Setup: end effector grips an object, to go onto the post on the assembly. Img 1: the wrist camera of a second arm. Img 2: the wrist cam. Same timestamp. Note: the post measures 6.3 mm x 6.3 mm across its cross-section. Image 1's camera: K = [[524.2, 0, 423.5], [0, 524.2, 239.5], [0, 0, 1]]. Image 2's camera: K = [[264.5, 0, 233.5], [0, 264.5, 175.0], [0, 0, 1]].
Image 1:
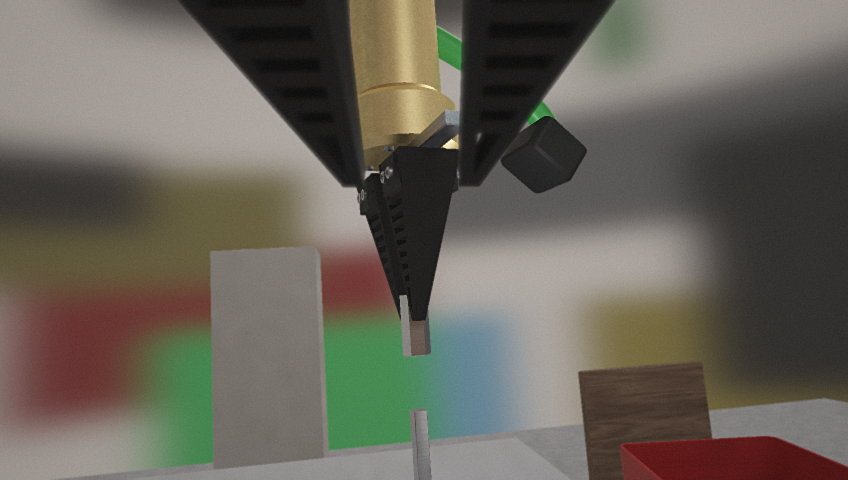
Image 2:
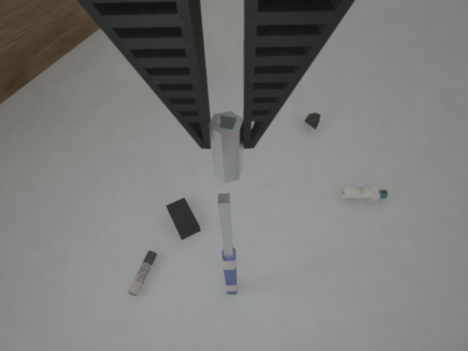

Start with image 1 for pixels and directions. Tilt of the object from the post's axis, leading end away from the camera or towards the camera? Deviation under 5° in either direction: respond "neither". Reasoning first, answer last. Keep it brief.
If it were straight, the object would be seen about 85° from end-on
It's seen about 85° from end-on
Its rear end leans 85 - 85 = 0°
=> neither
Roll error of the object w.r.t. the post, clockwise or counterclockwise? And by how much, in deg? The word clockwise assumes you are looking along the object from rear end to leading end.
Clockwise, 14°
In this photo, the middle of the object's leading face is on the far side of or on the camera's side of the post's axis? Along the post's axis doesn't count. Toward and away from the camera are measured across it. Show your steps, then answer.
Image 1: leading end at (417, 355), post at (418, 410)
Image 2: leading end at (228, 172), post at (223, 198)
Let g be the gap along the axis, d the offset away from image 1's camera, and s the offset to the right in image 1
s ≈ 1.2 mm
In image 1 it looks 24.9 mm out along the axis: 0.98 g + 0.18 d = 24.9
In image 2 it looks 3.2 mm across the axis (right is positive): 0.9 d - 0.44 s = 3.2
Solving: g = 24.6 mm, d = 4.1 mm
=> Far side
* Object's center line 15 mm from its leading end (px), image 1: (415, 323)
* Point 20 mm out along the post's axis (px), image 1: (415, 366)
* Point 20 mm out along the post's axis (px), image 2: (221, 174)
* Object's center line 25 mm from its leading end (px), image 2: (226, 129)
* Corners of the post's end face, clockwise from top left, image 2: (218, 193), (230, 193), (229, 203), (217, 203)
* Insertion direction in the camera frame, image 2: [0.02, 0.63, 0.78]
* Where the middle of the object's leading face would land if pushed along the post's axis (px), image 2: (230, 202)
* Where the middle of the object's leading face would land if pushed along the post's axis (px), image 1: (420, 408)
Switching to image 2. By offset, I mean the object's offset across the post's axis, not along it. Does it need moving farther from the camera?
Yes.
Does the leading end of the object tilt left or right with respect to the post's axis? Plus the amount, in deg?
0°
